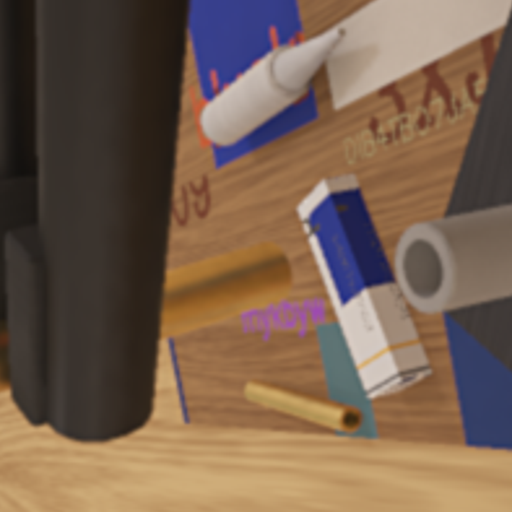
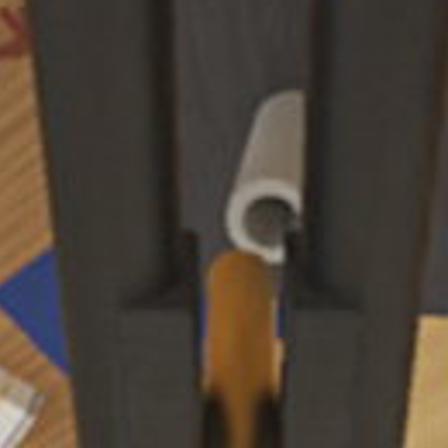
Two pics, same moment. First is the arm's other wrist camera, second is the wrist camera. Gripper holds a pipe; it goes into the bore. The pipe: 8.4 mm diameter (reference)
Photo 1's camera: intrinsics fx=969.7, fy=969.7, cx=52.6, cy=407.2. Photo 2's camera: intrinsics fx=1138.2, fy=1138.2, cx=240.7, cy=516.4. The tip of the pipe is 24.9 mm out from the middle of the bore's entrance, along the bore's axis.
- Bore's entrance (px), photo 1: (422, 269)
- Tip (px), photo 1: (272, 271)
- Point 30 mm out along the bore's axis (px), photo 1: (239, 308)
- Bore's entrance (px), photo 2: (271, 222)
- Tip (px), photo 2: (241, 278)
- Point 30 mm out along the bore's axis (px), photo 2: (245, 328)
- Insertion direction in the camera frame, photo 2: [0.13, -0.65, 0.75]
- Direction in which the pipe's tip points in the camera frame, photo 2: [0.00, -0.66, 0.75]
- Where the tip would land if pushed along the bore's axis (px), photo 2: (263, 194)
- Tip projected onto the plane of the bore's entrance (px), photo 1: (424, 239)
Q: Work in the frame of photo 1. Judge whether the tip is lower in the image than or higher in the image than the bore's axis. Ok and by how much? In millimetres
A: 4 mm higher
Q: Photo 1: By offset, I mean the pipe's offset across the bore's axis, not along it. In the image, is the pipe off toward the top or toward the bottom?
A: Top
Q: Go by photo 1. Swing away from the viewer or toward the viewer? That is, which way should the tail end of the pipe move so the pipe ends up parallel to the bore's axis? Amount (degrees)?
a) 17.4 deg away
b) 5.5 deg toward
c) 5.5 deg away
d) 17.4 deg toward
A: c
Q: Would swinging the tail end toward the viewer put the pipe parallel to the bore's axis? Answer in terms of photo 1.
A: No
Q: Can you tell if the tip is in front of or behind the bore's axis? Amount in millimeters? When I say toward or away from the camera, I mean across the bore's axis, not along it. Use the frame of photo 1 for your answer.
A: 2 mm in front
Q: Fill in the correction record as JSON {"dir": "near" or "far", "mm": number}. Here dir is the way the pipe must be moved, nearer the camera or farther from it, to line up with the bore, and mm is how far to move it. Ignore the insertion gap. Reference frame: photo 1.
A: {"dir": "far", "mm": 2}
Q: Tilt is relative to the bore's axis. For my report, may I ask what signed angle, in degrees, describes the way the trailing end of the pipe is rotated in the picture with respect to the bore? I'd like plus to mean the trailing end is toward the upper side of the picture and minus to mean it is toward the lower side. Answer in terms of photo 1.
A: -4.9°
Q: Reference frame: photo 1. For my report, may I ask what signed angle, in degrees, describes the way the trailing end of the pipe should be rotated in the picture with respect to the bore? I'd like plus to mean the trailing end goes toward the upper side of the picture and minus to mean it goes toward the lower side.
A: +4.9°
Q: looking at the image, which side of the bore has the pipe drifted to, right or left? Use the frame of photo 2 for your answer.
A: left
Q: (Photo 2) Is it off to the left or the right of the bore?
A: left
